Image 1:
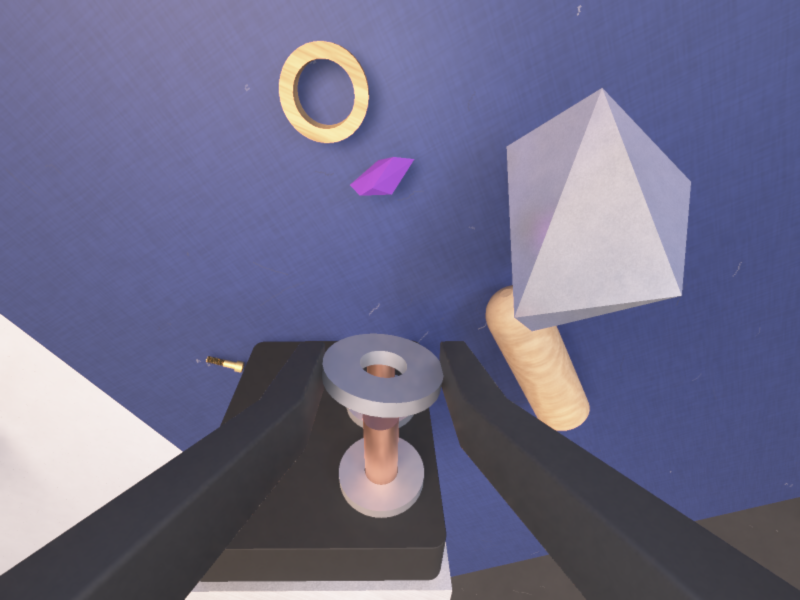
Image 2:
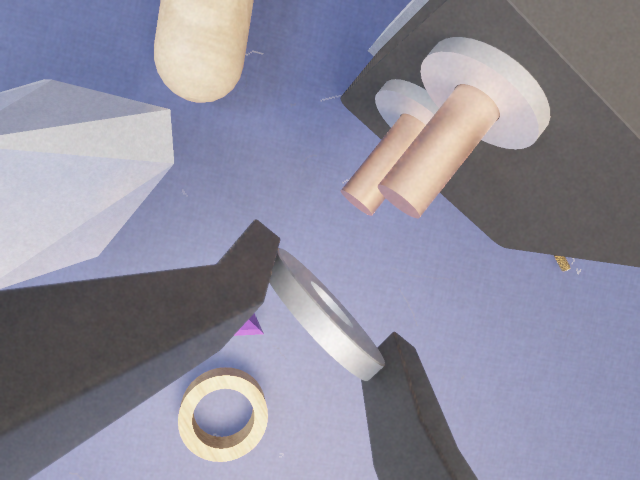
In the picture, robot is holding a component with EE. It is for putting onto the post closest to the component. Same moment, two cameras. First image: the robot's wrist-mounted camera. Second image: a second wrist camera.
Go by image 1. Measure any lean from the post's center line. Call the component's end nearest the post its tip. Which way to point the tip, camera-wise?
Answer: Away from the camera.
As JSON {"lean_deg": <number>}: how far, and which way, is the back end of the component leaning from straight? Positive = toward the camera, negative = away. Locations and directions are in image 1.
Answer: {"lean_deg": -8}
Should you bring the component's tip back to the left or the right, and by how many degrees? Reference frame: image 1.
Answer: The right, 7°
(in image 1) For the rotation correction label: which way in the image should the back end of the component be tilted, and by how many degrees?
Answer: Left, 7°
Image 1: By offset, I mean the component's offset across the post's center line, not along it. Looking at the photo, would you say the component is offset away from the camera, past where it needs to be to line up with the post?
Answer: No
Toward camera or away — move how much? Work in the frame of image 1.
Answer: 10 mm away from the camera.
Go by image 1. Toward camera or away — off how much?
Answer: 10 mm toward the camera.
